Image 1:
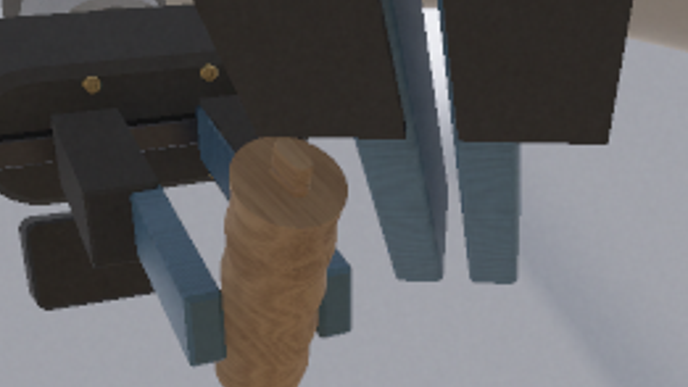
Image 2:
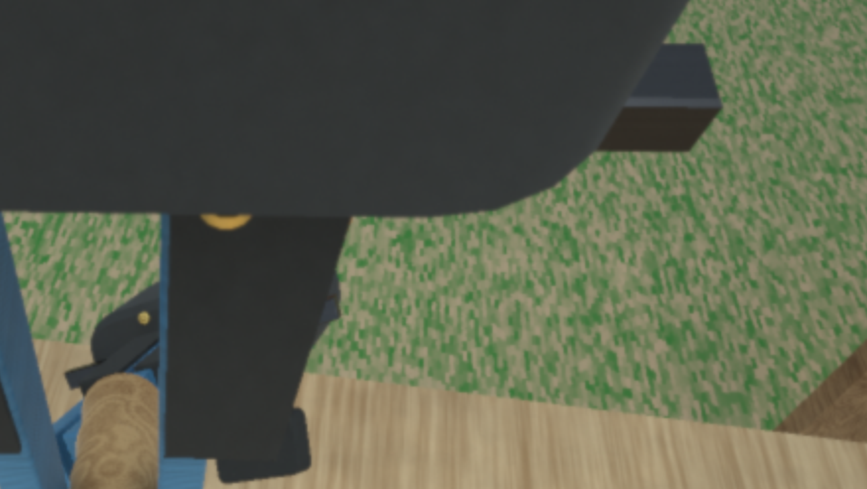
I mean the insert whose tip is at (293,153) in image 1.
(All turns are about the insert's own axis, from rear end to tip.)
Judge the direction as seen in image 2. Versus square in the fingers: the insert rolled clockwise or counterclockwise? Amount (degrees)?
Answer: clockwise, 22°

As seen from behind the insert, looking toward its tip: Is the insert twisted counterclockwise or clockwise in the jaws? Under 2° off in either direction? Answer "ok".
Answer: clockwise
